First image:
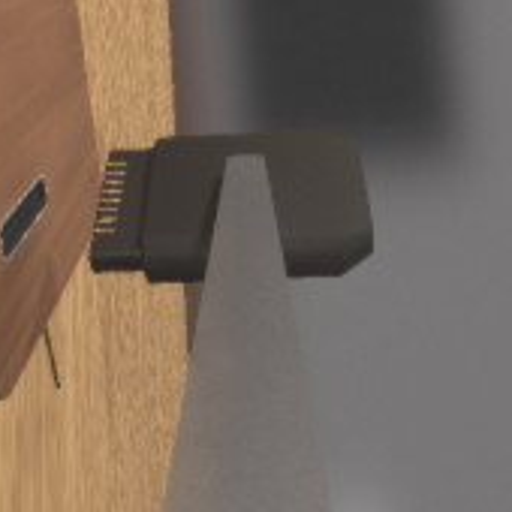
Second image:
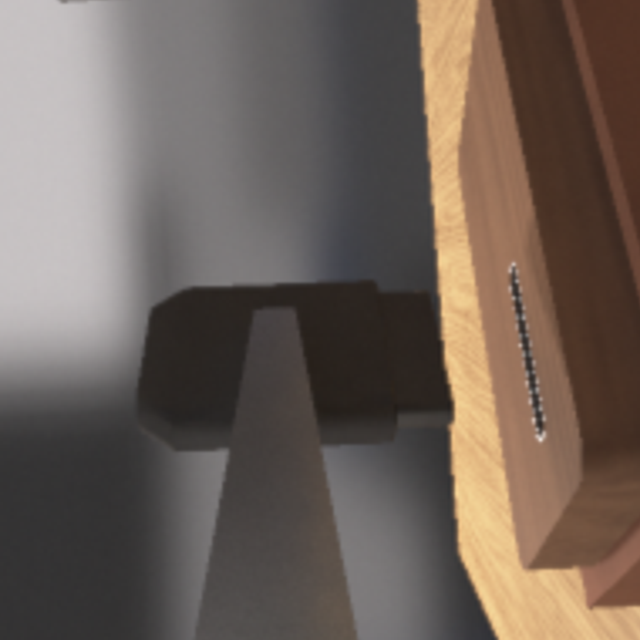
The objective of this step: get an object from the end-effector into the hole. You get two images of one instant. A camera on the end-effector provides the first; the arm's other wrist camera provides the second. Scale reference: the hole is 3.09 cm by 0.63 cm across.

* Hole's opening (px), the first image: [25, 214]
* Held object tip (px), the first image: [101, 207]
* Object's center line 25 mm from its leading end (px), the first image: [231, 202]
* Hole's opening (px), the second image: [526, 348]
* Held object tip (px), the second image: [440, 353]
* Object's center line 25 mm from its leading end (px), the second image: [295, 359]
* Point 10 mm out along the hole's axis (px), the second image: [467, 352]
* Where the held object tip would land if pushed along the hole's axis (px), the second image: [526, 348]
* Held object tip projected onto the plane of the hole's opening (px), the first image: [25, 214]
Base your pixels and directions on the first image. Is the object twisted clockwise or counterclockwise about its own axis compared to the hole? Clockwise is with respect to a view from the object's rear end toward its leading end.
Counterclockwise
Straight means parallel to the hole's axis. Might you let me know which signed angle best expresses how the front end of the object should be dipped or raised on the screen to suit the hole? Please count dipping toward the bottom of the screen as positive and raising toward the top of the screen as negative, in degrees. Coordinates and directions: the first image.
+2.9°
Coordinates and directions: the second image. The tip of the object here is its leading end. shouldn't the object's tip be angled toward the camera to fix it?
yes
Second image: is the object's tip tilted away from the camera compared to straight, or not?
yes
